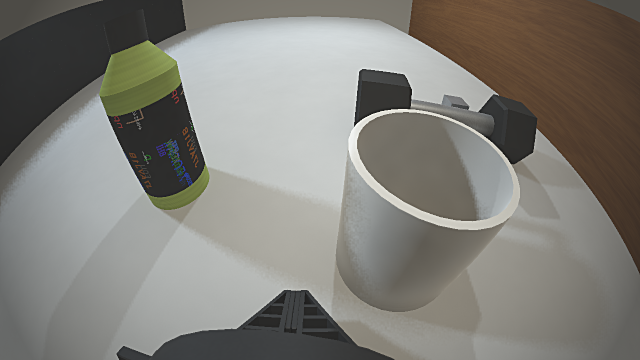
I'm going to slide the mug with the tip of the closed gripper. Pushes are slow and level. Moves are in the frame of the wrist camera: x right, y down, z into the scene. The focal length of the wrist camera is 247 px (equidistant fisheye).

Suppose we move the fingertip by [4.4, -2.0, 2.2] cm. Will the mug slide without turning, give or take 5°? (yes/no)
yes

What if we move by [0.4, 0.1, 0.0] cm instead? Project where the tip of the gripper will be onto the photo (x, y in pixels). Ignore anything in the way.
[305, 305]
